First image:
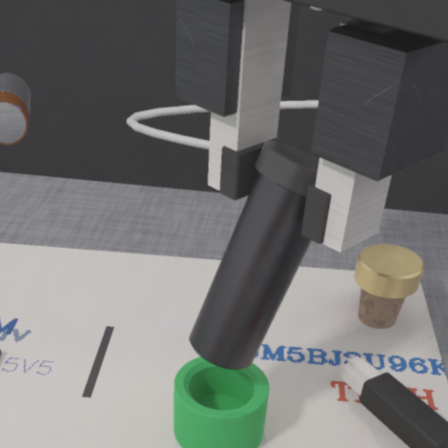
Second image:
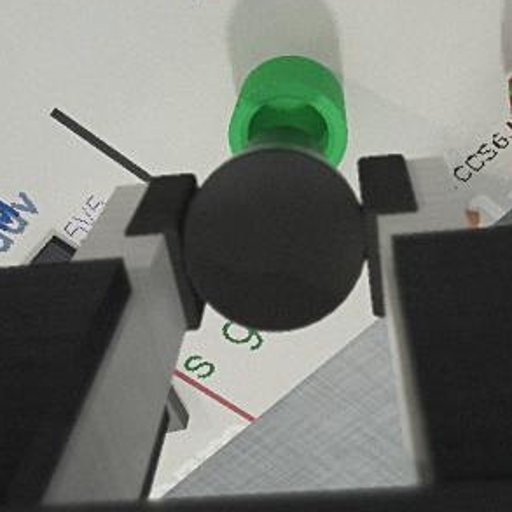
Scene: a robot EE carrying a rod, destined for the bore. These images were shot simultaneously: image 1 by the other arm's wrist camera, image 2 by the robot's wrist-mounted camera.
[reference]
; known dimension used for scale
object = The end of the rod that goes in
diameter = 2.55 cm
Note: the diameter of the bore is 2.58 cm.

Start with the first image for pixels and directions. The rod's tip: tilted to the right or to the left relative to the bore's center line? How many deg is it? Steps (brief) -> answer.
Tip at (219, 352)
50 mm back along its center line: (274, 230)
If it were straight, that would be at (227, 232)
The difference has a component of 48.2 px to the right
At about 3.03 px/mm, that's 48.2 / 3.03 = 15.9 mm
Its rear end leans asin(15.9 / 50) = 19° that way, so its tip points to the left
So: 19° left
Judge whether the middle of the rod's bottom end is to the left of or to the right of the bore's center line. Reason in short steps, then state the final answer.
Tip at (219, 352), bore at (221, 383)
Gap along the axis ≈ 16.1 mm
Pushed straight in, it lands at (217, 384)
Its miss has a component of 4.3 px to the left
Scale that way ≈ 2.58 px/mm
Offset = 4.3 / 2.58 = 1.7 mm
So: Left
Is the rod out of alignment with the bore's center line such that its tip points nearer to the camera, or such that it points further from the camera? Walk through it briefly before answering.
If it were straight, the rod would be seen about 51° from end-on
It's seen about 64° from end-on
Its rear end leans 64 - 51 = 13° further from the camera, so its tip points nearer to the camera
So: Nearer
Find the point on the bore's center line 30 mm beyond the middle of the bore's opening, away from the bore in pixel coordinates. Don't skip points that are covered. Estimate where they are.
(226, 321)
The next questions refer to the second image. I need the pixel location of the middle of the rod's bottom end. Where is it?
(283, 169)
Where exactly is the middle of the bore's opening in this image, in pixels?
(287, 138)
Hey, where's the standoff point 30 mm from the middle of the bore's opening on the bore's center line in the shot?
(281, 190)
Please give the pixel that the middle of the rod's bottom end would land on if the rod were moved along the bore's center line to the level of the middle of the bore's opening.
(286, 143)
